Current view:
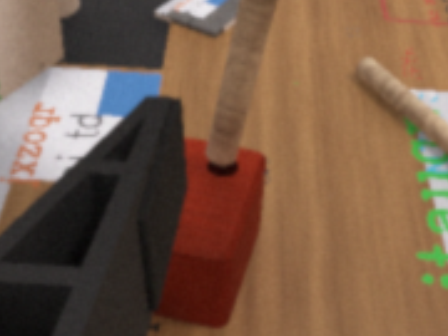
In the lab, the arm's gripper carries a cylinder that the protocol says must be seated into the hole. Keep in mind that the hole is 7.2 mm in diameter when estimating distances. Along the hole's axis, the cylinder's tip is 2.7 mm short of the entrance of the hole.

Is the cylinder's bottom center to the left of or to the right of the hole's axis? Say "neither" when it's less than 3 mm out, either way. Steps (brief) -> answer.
Bottom at (220,156), hole at (222,166)
Gap along the axis ≈ 2.7 mm
Pushed straight in, it lands at (220,165)
Its miss has a component of 2.8 px to the left
Scale that way ≈ 4.45 px/mm
Offset = 2.8 / 4.45 = 0.6 mm
=> neither
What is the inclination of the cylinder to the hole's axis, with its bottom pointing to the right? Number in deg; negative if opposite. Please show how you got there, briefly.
Bottom at (220,156)
30 mm back along its center line: (247,48)
If it were straight, that would be at (226,39)
The difference has a component of 21.0 px to the right
At about 5.06 px/mm, that's 21.0 / 5.06 = 4.2 mm
Its rear end leans asin(4.2 / 30) = 8° that way, so its bottom points to the left
=> -8
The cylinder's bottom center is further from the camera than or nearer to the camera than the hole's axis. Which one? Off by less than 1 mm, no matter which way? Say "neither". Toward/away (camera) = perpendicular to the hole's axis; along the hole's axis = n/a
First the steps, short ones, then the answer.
Bottom at (220,156), hole at (222,166)
Gap along the axis ≈ 2.7 mm
Pushed straight in, it lands at (220,165)
Its miss has a component of 1.0 px further from the camera
Scale that way ≈ 2.86 px/mm
Offset = 1.0 / 2.86 = 0.3 mm
=> neither
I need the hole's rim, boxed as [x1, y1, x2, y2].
[206, 156, 238, 177]
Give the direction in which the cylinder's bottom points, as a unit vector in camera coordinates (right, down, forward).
[-0.23, 0.69, 0.69]
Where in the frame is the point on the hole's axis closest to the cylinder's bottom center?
(223,157)
